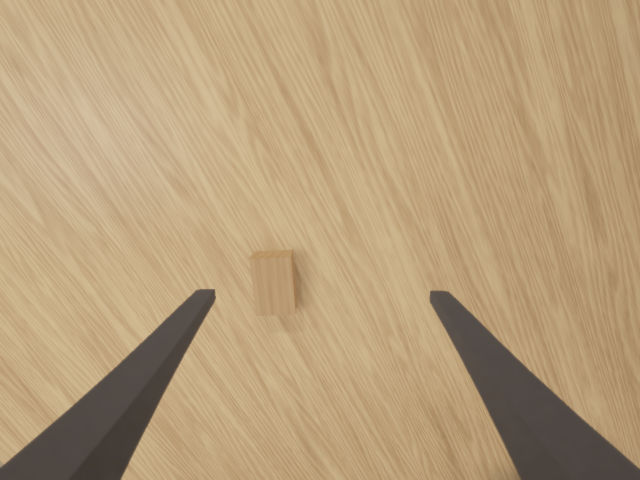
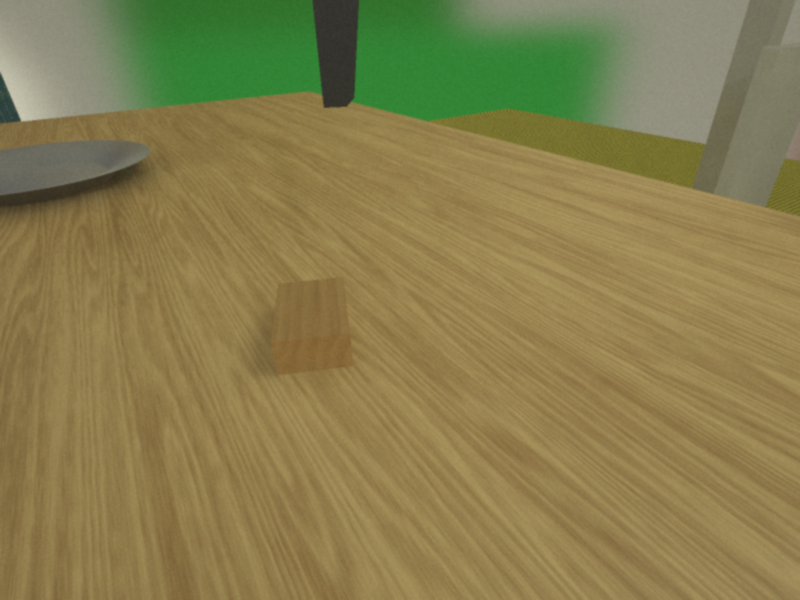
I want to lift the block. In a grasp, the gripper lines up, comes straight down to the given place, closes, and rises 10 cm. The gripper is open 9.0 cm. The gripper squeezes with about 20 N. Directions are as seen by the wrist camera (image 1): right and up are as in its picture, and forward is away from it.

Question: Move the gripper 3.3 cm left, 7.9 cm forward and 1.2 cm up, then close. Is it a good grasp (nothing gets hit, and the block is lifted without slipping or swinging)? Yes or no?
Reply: Yes
